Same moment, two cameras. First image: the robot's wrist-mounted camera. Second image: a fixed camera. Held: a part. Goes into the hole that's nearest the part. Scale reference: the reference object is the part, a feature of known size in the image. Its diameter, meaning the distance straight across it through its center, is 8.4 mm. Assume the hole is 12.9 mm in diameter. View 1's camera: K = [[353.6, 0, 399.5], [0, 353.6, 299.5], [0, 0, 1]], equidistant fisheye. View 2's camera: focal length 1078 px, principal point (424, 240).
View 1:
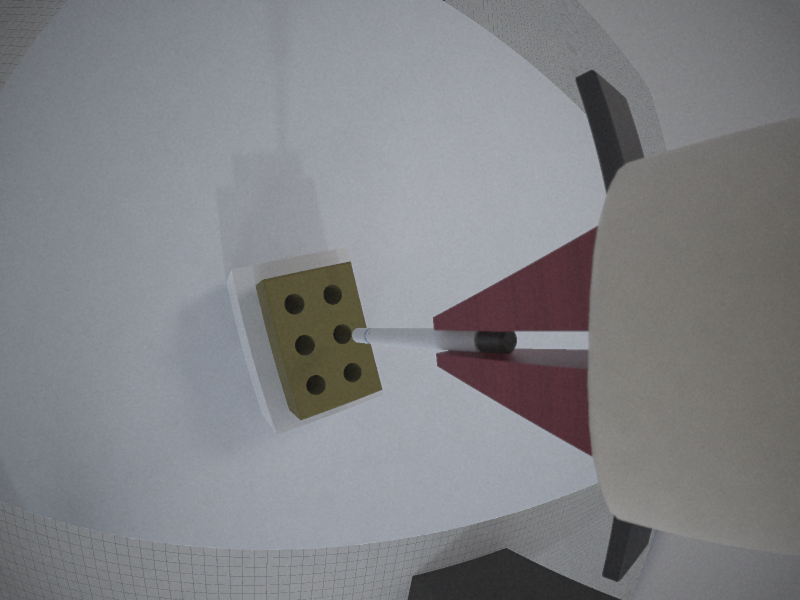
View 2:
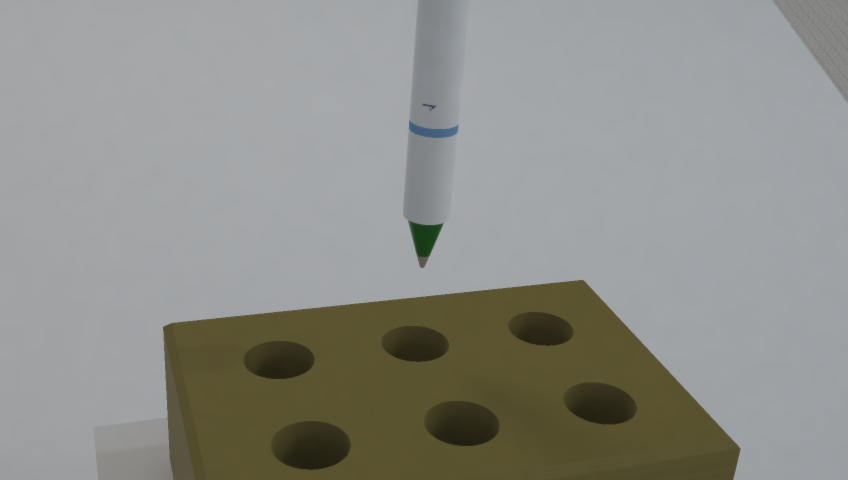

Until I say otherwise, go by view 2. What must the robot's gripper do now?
It's lined up and straight, so guide it straight in.
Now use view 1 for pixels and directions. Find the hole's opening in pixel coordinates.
(342, 334)
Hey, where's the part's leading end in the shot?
(351, 334)
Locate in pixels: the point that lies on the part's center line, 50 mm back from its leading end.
(393, 336)
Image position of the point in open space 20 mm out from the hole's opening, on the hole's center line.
(355, 334)
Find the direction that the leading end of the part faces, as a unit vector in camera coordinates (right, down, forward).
[-0.52, 0.07, 0.85]
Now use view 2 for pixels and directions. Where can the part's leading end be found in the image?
(422, 266)
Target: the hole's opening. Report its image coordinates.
(415, 343)
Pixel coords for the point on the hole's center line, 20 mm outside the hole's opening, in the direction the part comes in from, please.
(421, 248)
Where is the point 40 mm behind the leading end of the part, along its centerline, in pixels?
(439, 51)
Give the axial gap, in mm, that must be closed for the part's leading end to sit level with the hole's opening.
16.8 mm
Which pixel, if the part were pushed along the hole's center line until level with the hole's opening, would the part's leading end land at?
(416, 345)
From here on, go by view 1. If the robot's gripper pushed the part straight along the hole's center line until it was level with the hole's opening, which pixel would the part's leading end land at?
(341, 334)
